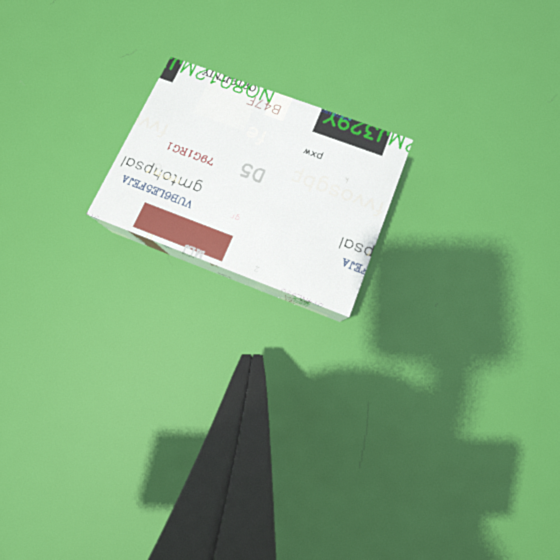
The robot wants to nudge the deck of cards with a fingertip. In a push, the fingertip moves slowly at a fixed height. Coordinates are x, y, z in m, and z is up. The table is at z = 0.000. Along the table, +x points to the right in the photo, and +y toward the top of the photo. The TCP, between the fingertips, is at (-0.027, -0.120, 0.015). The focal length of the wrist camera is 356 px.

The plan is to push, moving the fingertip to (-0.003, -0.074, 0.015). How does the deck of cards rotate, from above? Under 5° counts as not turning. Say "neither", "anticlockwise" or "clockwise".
anticlockwise
